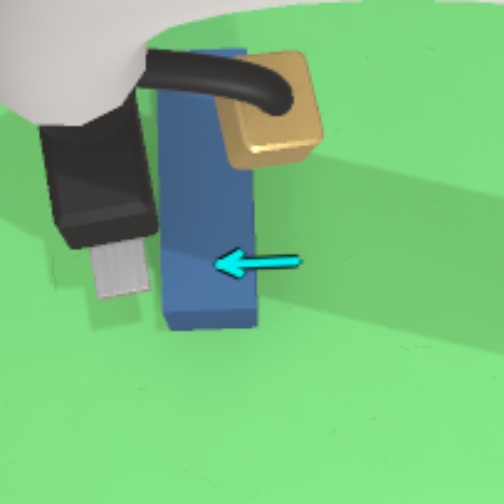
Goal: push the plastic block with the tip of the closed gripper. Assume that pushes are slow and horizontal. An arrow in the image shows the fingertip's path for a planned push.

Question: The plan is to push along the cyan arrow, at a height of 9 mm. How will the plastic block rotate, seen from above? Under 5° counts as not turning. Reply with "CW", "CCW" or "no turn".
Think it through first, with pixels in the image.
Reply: The push goes from [296, 261] to [220, 264].
In the image, it goes mostly left.
The center of mass is at [207, 191]. Projected to the push's height, it's at [209, 199].
The push's line passes below the center of mass.
Pushing left, below the center of mass, turns it clockwise.
Answer: CW
